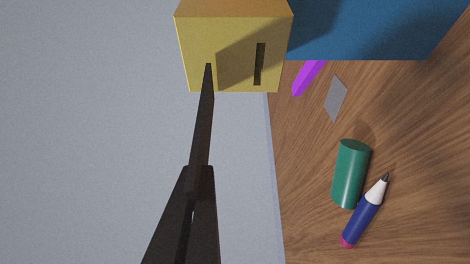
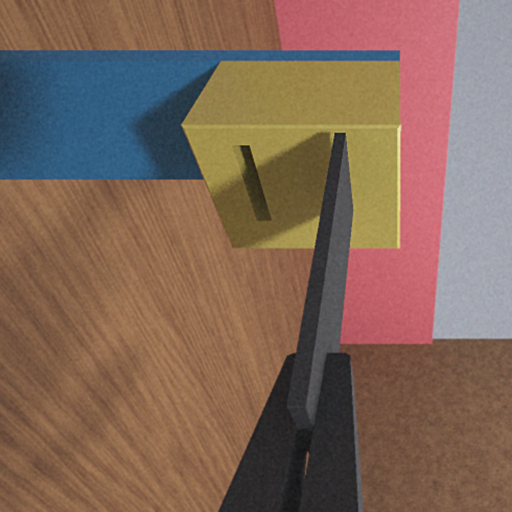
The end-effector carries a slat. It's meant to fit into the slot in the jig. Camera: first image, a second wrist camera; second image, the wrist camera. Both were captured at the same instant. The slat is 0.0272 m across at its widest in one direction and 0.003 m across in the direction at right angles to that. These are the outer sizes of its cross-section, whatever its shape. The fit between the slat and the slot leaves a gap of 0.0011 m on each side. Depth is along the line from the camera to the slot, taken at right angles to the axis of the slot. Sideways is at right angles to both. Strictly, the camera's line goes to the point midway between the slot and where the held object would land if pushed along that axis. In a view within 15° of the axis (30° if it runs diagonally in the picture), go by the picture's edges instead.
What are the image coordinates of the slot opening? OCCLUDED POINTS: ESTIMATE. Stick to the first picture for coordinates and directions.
[258, 66]
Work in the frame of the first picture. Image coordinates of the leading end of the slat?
[210, 82]
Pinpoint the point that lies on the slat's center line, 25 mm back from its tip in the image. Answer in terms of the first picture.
[207, 109]
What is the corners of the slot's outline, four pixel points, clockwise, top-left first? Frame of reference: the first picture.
[256, 42], [265, 42], [260, 85], [253, 85]
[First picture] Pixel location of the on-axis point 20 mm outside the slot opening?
[261, 85]
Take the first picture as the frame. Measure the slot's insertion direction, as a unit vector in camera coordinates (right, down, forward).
[0.00, -0.76, 0.65]
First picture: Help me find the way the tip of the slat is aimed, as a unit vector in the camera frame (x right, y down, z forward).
[0.00, -0.76, 0.65]
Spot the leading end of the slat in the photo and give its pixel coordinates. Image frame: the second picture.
[344, 174]
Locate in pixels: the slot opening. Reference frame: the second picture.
[253, 186]
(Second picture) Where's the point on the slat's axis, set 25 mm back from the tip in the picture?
[337, 232]
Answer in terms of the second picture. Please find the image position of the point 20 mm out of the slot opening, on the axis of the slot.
[238, 229]
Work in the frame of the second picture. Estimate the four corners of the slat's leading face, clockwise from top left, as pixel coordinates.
[334, 132], [345, 132], [353, 209], [344, 209]
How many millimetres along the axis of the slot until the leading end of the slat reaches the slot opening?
5.1 mm
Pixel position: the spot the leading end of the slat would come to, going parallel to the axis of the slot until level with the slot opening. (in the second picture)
[346, 164]
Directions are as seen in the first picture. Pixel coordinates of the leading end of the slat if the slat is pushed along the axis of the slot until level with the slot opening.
[211, 77]
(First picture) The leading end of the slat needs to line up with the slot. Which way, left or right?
right
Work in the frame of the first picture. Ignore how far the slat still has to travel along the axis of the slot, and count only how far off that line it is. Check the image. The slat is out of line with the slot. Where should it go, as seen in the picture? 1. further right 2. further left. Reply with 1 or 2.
1
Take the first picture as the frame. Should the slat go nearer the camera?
Yes
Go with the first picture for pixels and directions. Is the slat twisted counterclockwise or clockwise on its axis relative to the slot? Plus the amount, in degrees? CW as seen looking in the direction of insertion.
0 degrees
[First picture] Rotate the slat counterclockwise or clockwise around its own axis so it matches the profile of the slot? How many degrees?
0 degrees
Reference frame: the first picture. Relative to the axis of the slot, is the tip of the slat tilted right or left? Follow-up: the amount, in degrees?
0 degrees
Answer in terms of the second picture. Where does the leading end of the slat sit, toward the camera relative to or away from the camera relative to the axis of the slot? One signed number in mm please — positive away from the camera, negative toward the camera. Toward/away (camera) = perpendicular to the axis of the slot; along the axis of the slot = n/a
-18.5
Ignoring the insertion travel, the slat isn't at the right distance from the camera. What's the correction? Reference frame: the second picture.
Move it farther from the camera.
